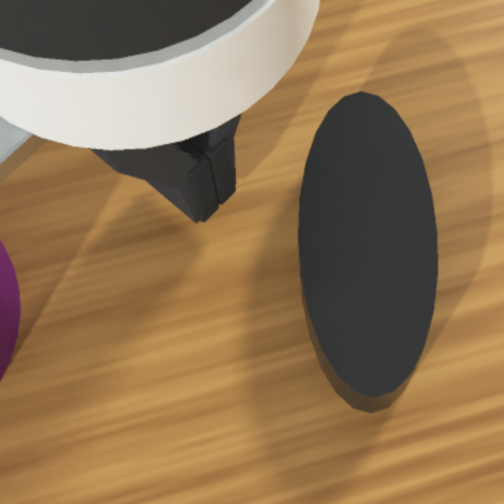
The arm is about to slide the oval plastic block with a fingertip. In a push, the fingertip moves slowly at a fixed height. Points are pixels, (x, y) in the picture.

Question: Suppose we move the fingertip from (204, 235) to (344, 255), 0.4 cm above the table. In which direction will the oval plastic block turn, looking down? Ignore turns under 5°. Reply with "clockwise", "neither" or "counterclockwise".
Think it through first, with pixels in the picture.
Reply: In the picture, it goes mostly right.
The center of mass is at (365, 248). Projected to the push's height, it's at (365, 255).
The push's line passes through the center of mass.
Pushing right, through the center of mass, slides it with almost no turn.
Answer: neither
